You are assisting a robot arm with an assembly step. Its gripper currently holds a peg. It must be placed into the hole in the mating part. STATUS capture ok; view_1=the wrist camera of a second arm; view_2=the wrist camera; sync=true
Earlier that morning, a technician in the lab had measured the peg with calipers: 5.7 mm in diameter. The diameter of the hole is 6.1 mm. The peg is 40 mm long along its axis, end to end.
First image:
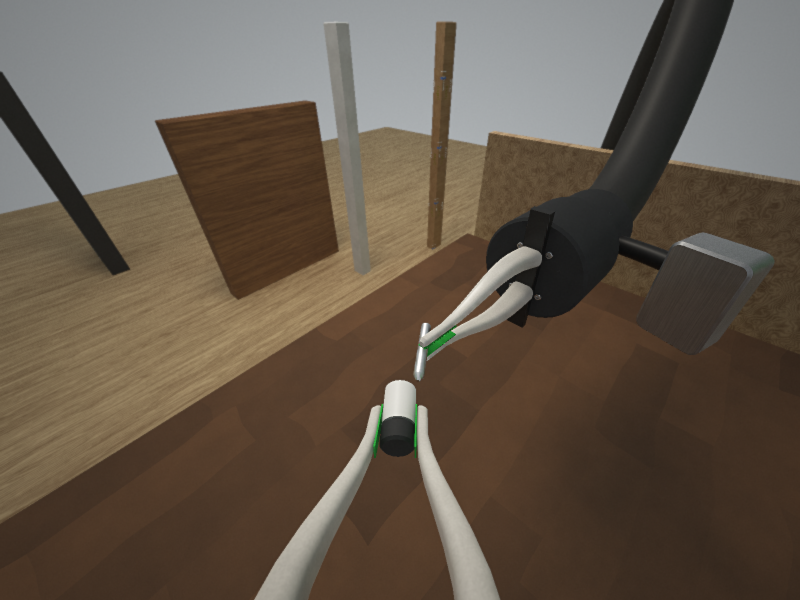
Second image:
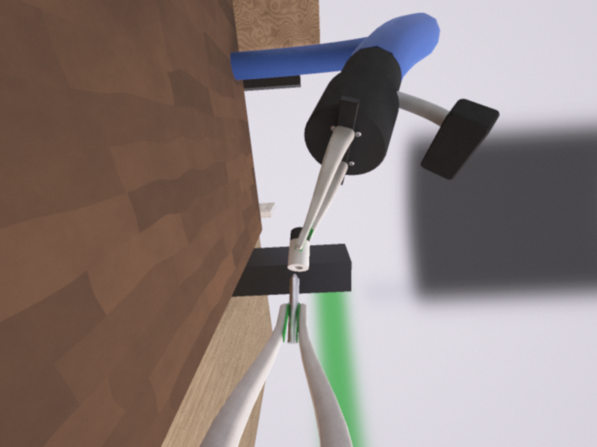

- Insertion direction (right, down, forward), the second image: [0.05, -0.87, 0.48]
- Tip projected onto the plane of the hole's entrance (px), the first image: (417, 392)
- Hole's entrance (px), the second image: (298, 267)
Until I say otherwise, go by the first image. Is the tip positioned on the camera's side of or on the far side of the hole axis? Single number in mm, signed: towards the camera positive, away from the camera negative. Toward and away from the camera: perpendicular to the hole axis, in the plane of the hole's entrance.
-1.0
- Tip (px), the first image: (418, 380)
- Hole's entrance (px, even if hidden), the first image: (400, 390)
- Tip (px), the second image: (294, 274)
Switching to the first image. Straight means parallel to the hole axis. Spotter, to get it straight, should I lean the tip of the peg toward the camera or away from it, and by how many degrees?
Toward the camera, 3°
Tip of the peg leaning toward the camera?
No
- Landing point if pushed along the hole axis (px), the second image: (295, 263)
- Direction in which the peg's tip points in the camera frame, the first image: [-0.14, 0.61, -0.78]
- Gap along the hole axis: 7.2 mm
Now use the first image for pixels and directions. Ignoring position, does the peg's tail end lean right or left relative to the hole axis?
Right
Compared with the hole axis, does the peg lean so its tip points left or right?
Left
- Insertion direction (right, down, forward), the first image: [-0.03, 0.58, -0.82]
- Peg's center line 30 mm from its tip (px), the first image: (424, 338)
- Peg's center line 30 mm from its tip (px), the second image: (293, 324)
